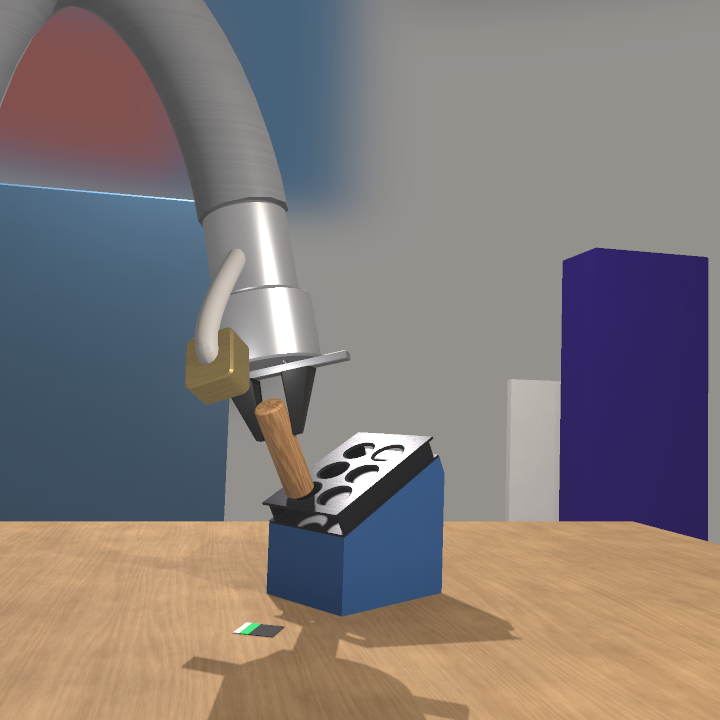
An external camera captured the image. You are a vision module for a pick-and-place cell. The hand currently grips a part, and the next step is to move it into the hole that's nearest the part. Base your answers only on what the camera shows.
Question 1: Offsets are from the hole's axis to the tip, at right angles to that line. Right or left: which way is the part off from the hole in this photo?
It's off to the left.
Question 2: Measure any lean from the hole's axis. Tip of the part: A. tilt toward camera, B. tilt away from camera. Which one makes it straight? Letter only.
A
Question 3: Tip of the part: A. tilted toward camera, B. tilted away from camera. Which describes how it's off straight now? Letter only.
B
